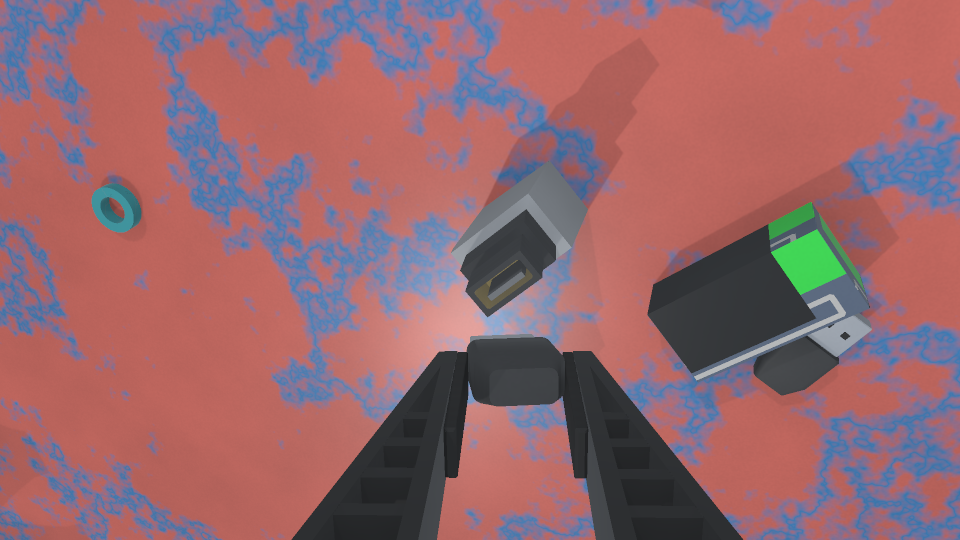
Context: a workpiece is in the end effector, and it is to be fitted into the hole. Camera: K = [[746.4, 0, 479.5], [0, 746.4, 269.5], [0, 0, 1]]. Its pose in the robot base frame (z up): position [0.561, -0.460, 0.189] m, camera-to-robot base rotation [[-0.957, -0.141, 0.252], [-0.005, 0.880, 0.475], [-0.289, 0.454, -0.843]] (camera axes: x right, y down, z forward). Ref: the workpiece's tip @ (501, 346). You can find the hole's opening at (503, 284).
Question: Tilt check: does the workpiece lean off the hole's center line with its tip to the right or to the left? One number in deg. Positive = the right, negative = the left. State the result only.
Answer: -8

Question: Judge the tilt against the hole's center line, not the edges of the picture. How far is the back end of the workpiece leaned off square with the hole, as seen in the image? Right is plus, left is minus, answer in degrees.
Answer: 8°

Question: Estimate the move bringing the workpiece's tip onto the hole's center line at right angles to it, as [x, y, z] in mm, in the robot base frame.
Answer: [1.5, -4.2, -0.4]

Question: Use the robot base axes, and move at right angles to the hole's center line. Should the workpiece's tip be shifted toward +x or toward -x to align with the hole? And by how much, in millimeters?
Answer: +x, 2 mm

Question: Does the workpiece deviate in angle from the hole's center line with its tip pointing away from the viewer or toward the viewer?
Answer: away

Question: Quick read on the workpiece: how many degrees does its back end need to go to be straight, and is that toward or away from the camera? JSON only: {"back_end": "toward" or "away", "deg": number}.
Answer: {"back_end": "away", "deg": 15}

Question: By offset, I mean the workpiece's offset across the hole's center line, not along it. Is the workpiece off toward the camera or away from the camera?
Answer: away from the camera

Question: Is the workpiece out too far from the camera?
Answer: Yes

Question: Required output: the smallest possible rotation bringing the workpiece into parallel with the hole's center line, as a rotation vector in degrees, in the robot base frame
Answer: [-13, 10, -1]

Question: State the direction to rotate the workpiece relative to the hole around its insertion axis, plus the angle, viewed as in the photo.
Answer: counterclockwise, 38°

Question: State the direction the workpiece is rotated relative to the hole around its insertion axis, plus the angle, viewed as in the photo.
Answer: clockwise, 38°

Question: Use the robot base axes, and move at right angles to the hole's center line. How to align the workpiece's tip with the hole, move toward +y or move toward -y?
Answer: -y

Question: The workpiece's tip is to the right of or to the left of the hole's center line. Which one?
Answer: right

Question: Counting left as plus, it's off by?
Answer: -2 mm

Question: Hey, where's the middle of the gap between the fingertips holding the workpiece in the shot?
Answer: (515, 372)

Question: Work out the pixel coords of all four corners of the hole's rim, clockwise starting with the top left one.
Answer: (473, 292), (518, 258), (533, 276), (488, 309)

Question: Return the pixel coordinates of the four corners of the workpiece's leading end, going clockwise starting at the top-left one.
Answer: (469, 335), (532, 333), (532, 356), (470, 359)

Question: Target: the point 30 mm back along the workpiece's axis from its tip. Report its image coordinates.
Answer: (523, 386)

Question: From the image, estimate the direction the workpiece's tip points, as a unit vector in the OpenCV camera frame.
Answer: [-0.08, -0.10, 0.99]

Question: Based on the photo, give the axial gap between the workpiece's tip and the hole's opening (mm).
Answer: 23 mm

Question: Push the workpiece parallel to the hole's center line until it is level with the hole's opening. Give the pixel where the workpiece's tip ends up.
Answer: (509, 303)

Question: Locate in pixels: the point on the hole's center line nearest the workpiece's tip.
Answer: (494, 325)
